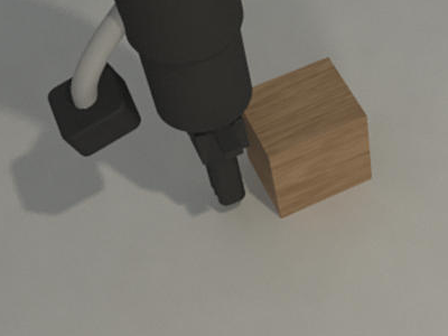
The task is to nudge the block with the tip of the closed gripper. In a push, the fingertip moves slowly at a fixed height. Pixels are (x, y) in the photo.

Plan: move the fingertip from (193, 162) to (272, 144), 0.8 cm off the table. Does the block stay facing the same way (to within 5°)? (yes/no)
no
